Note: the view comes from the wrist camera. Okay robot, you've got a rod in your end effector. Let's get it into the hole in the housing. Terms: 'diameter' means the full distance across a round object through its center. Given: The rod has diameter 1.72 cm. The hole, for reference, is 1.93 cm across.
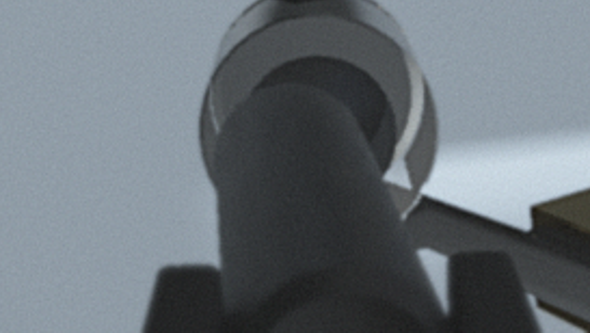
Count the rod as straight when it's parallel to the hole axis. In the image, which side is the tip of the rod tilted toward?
Left
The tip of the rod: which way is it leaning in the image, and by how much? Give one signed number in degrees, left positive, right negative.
5°
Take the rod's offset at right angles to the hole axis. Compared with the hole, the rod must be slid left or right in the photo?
Right
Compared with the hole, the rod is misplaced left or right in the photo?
Left
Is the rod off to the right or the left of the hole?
It's off to the left.
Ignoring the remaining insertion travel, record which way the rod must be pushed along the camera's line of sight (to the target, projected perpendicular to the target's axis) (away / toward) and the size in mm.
Away, 0.8 mm
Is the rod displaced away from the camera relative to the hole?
No
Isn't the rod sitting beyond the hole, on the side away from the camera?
No
